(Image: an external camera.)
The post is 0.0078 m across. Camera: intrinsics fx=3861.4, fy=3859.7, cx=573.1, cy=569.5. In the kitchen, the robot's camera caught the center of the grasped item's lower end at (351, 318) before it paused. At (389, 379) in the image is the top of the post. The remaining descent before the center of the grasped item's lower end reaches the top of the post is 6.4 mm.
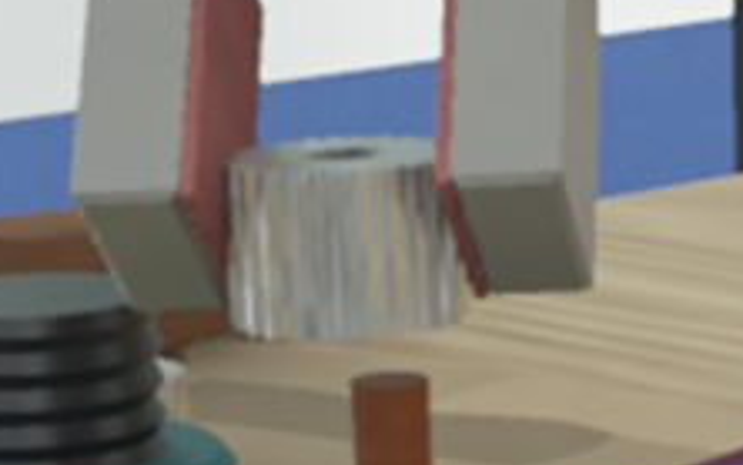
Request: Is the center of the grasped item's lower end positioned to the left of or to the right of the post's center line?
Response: left
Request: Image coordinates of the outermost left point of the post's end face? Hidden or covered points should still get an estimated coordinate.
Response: (350, 381)
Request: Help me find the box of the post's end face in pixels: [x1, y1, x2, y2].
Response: [350, 371, 429, 388]
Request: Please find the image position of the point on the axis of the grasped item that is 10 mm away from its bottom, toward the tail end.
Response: (346, 217)
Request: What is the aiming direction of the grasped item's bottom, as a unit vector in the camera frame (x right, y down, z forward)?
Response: [0.04, 0.97, 0.25]
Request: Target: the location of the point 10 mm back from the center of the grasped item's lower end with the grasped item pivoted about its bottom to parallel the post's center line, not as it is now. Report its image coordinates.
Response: (346, 217)
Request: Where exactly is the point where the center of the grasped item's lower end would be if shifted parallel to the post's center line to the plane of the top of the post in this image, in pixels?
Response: (354, 382)
